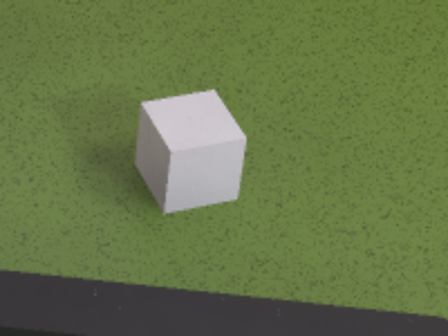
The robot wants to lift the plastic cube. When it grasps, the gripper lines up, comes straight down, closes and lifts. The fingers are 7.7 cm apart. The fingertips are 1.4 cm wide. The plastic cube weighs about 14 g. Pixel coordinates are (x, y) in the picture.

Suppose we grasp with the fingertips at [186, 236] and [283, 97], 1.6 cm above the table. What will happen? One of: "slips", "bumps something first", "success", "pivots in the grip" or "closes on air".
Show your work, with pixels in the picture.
Way in: clear.
The fingers overlap it by 0.9 cm from their tips.
They meet a corner or a slope.
That's too steep for friction to hold.
Answer: slips
